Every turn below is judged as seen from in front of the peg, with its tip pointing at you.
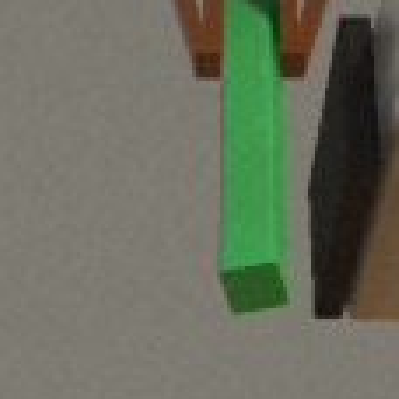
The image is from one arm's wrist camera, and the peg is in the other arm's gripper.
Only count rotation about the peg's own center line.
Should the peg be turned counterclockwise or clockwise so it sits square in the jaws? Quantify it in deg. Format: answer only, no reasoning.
14° clockwise
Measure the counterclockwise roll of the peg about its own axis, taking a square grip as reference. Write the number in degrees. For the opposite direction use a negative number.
14
